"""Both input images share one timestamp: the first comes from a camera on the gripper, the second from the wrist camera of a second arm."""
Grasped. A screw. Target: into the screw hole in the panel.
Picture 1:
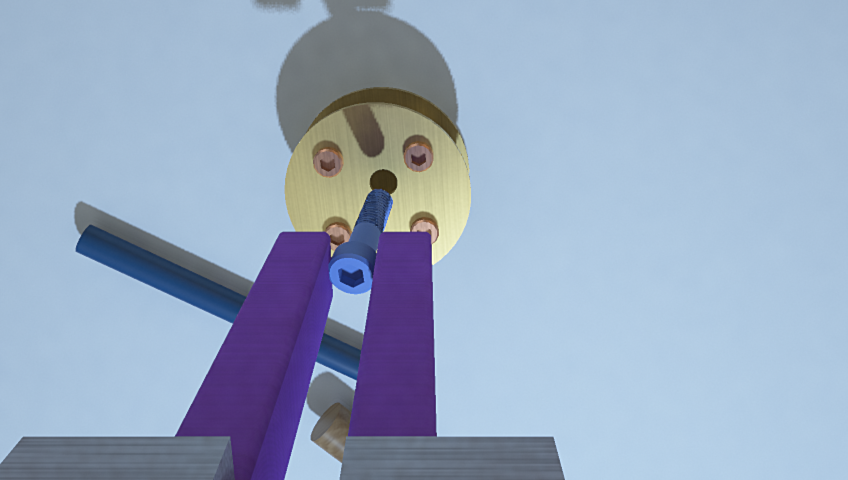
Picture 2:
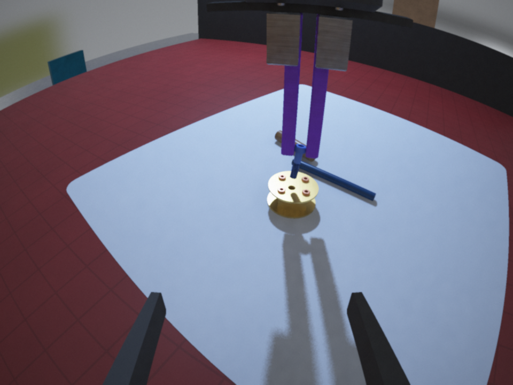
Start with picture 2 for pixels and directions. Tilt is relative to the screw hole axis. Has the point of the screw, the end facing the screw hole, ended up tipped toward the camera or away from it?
Toward the camera

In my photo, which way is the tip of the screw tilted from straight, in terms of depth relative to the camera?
Toward the camera

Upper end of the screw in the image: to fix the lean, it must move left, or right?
left

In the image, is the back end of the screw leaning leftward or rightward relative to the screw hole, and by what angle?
Rightward, 6°
